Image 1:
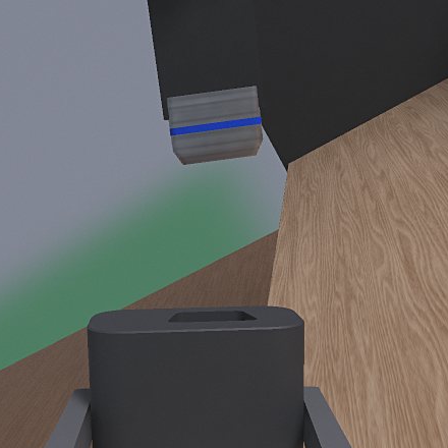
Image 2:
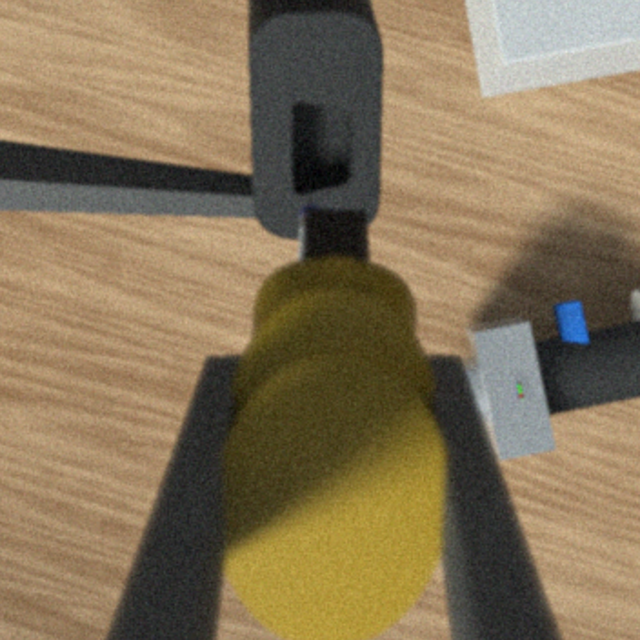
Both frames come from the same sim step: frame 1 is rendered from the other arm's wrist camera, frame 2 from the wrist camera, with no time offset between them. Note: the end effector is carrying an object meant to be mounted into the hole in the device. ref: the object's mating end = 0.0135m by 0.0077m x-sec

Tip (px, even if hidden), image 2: (332, 246)

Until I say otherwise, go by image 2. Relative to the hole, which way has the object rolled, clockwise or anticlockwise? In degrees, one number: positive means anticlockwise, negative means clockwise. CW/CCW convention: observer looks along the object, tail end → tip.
-3
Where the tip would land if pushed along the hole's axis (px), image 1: (220, 316)

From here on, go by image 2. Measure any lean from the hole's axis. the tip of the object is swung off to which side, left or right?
right

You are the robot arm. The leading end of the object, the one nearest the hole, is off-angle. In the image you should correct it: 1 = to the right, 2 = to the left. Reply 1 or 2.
2
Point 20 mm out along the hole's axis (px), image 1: (209, 188)
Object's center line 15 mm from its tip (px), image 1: (206, 57)
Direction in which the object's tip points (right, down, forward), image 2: [0.00, -0.36, 0.93]
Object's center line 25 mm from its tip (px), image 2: (332, 343)
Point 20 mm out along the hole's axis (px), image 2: (330, 217)

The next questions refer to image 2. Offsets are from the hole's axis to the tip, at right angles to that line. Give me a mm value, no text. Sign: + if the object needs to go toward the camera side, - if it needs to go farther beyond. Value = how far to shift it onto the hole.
1.5

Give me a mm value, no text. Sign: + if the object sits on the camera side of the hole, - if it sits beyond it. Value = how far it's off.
-1.5
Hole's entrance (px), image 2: (321, 148)

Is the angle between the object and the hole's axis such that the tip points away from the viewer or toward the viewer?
Away
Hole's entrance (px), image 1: (211, 316)
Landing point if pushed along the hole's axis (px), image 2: (321, 159)
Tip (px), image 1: (218, 159)

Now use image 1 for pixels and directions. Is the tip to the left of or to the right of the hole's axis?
Right

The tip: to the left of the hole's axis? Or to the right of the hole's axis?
Right
